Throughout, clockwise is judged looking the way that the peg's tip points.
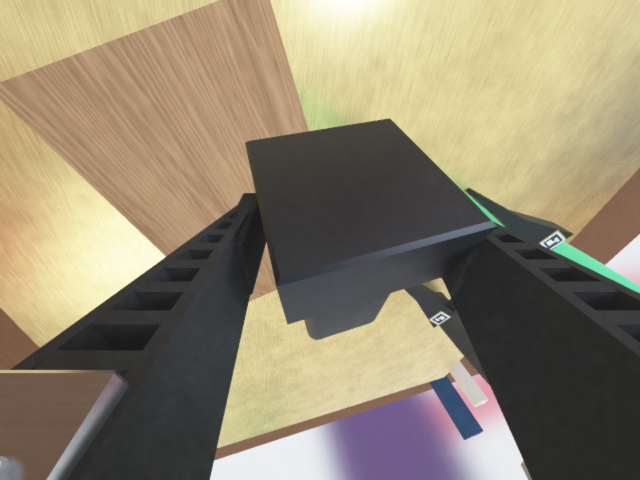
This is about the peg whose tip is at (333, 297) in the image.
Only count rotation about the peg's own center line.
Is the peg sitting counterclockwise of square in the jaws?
Yes

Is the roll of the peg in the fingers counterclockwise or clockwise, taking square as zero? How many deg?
Counterclockwise, 17°
